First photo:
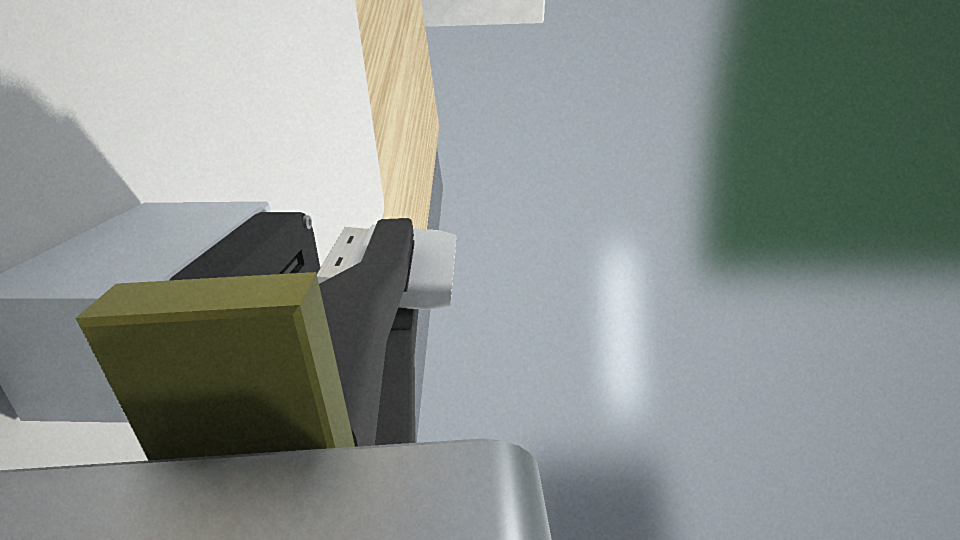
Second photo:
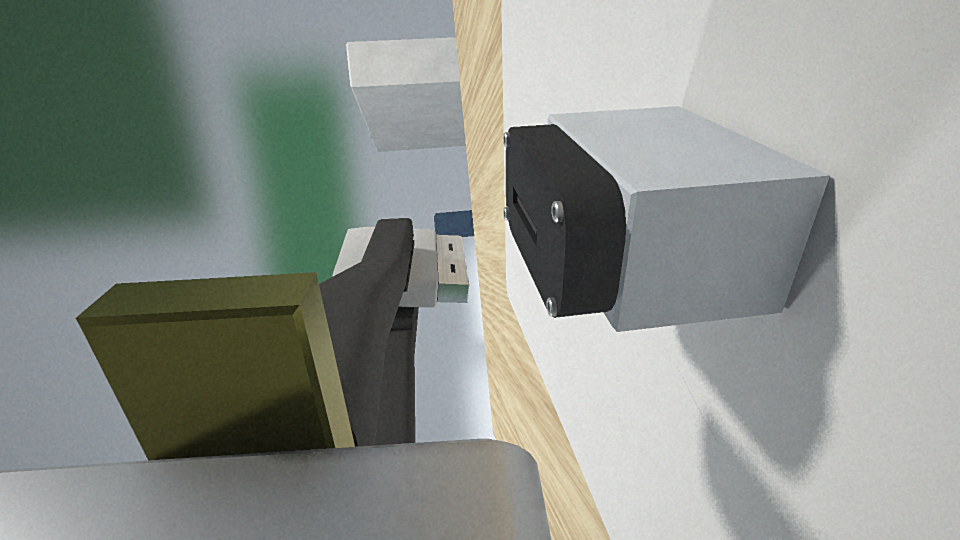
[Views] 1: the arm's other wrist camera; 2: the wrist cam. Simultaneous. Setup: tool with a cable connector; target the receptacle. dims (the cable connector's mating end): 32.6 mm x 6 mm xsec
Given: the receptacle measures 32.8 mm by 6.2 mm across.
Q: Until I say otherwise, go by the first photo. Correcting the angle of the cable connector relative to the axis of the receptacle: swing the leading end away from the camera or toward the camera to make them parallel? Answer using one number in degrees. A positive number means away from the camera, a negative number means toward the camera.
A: +6

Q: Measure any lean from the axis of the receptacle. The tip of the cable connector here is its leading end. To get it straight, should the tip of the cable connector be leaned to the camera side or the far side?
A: Lean it 6° to the far side.

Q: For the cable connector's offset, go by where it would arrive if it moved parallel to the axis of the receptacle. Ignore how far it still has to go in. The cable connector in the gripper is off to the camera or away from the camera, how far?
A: To the camera, 13.2 mm.

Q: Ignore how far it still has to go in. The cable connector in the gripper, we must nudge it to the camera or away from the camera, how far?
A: Away from the camera, 13.2 mm.

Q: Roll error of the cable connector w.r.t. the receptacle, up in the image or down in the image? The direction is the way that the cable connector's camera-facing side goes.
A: Down

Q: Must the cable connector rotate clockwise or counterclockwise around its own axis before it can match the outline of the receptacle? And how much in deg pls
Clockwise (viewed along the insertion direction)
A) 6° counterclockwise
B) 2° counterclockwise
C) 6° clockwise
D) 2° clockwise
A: D
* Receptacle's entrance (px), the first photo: x=284, y=277
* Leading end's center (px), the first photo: x=331, y=257
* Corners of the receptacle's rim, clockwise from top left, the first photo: x=301, y=248, x=304, y=264, x=264, y=312, x=260, y=294
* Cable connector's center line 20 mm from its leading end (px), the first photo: x=398, y=263
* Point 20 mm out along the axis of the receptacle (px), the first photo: x=344, y=277
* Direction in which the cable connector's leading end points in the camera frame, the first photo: [-1.00, -0.08, -0.05]
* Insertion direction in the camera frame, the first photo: [-1.00, 0.00, 0.06]
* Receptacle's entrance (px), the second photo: x=523, y=214
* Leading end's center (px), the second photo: x=464, y=266
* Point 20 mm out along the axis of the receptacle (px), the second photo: x=460, y=220
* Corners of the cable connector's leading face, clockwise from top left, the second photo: x=461, y=235, x=469, y=284, x=467, y=303, x=460, y=252
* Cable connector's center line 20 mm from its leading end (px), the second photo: x=398, y=263
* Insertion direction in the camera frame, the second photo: [0.99, -0.10, 0.12]
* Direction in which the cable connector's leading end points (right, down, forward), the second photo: [0.99, 0.04, 0.13]
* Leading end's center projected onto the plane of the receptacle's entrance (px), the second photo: x=529, y=260
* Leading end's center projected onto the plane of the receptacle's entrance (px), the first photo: x=264, y=258

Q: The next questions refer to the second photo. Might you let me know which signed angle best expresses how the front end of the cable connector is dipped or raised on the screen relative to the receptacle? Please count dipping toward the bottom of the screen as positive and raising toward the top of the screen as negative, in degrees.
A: +8°

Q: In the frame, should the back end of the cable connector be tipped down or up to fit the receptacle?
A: down

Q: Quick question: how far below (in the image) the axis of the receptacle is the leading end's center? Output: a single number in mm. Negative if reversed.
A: +14.3

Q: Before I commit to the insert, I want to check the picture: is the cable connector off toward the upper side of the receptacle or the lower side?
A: It's off toward the lower side in the picture.
